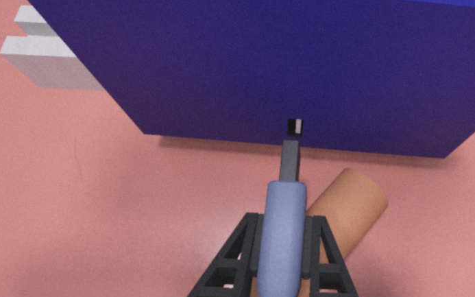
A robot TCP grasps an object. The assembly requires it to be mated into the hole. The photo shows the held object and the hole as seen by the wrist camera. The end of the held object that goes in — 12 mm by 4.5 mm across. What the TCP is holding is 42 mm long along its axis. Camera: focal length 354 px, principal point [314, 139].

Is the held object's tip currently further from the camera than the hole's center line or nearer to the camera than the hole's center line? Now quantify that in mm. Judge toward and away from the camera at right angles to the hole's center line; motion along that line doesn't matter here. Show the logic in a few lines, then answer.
Leading end at [292, 148], hole at [295, 128]
Gap along the axis ≈ 8.4 mm
Pushed straight in, it lands at [294, 121]
Its miss has a component of 6.5 px nearer to the camera
Scale that way ≈ 1.48 px/mm
Offset = 6.5 / 1.48 = 4.4 mm
So: 4.4 mm nearer
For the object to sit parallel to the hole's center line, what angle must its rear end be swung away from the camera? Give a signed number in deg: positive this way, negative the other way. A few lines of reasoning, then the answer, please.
If it were straight, the object would be seen about 67° from end-on
It's seen about 67° from end-on
Its rear end leans 67 - 67 = 0°
So: 0
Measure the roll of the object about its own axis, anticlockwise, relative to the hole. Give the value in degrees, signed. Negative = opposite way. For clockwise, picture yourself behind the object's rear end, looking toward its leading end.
4
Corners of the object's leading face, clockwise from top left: [282, 139], [299, 140], [300, 156], [285, 155]
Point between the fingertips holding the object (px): [286, 219]
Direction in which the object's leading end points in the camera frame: [0.06, -0.91, 0.41]
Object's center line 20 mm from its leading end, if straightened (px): [285, 218]
